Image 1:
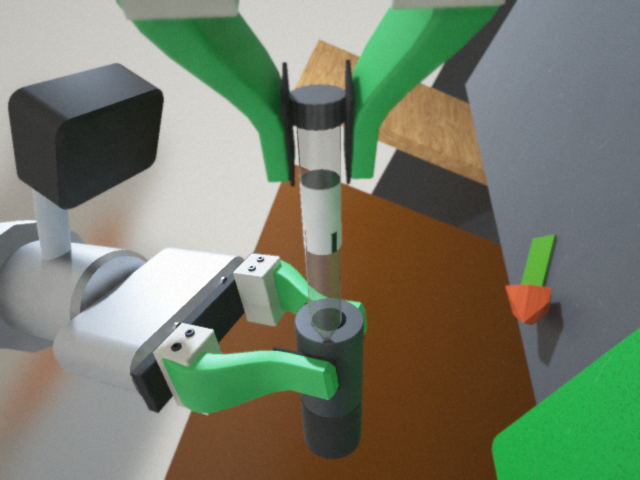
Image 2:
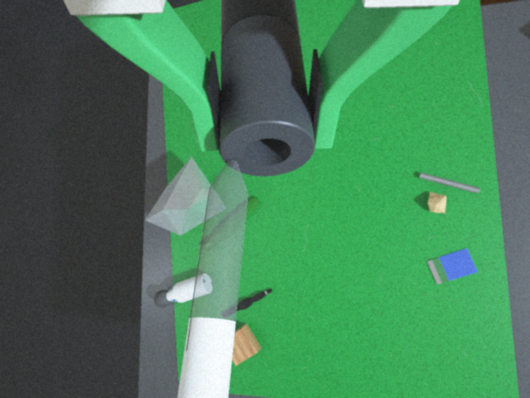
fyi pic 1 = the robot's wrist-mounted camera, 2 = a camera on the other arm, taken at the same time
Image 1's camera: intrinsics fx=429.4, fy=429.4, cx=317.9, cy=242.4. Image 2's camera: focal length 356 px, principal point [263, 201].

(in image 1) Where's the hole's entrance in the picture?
[329, 319]
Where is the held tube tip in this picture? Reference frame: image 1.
[326, 338]
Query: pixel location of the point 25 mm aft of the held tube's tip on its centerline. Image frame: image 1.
[324, 288]
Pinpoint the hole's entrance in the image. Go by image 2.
[267, 152]
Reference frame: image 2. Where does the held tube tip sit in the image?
[232, 161]
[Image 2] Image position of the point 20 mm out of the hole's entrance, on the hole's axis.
[271, 217]
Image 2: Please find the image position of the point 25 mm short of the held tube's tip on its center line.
[221, 244]
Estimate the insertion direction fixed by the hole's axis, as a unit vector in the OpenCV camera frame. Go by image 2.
[-0.05, -0.89, 0.45]
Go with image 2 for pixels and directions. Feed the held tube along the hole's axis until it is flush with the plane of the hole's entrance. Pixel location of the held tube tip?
[232, 160]
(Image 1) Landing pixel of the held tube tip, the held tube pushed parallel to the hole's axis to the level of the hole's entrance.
[326, 338]
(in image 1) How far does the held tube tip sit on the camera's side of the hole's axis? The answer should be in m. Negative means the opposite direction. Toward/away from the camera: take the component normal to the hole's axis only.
0.0108
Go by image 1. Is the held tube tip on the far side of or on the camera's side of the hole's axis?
camera's side
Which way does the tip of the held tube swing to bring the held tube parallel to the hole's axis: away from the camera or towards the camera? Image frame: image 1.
towards
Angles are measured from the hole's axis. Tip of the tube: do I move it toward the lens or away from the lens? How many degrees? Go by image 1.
Toward the lens, 8°
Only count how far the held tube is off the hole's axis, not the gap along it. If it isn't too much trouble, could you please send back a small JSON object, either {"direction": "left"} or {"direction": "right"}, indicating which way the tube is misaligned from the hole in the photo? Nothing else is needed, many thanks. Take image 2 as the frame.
{"direction": "left"}
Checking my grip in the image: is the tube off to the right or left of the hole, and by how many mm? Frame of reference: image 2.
Left, 10.3 mm
